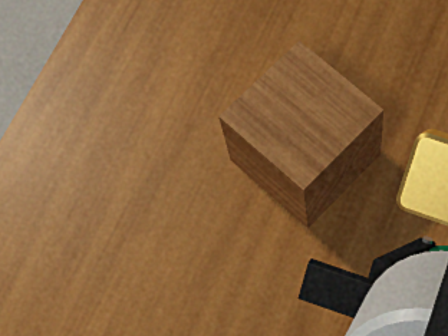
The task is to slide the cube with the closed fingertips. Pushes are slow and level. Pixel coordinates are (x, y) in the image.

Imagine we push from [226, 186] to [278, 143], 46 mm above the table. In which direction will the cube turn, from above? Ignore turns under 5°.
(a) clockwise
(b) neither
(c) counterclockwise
b
